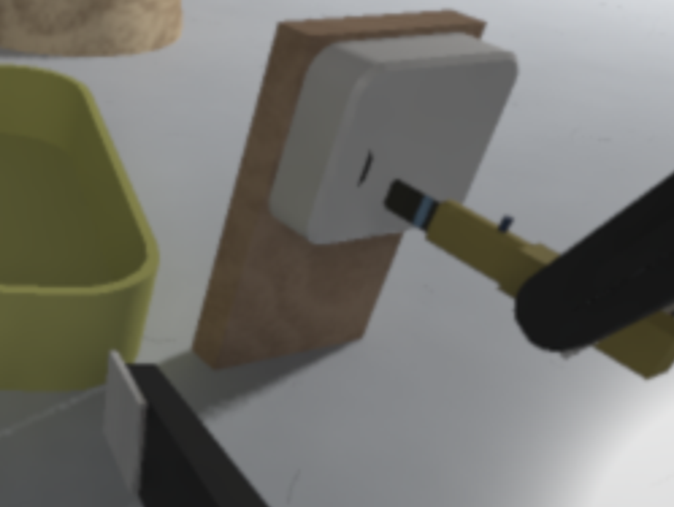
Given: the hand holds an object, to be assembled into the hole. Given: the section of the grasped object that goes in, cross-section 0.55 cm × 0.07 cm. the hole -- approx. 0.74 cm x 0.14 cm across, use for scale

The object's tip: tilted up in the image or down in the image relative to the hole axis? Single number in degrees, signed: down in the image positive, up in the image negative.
-1
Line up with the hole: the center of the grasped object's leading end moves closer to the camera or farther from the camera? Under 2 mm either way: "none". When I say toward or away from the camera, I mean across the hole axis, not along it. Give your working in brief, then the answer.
Tip at (388, 191), hole at (366, 169)
Gap along the axis ≈ 8.5 mm
Pushed straight in, it lands at (352, 170)
Its miss has a component of 10.1 px closer to the camera
Scale that way ≈ 3.7 px/mm
Offset = 10.1 / 3.7 = 2.7 mm
Answer: Farther
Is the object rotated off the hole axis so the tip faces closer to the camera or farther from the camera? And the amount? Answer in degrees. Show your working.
If it were straight, the object would be seen about 54° from end-on
It's seen about 60° from end-on
Its rear end leans 60 - 54 = 6° farther from the camera, so its tip points closer to the camera
Answer: Closer, 6°
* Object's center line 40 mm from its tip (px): (617, 323)
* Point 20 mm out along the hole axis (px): (457, 219)
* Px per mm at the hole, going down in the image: 6.4
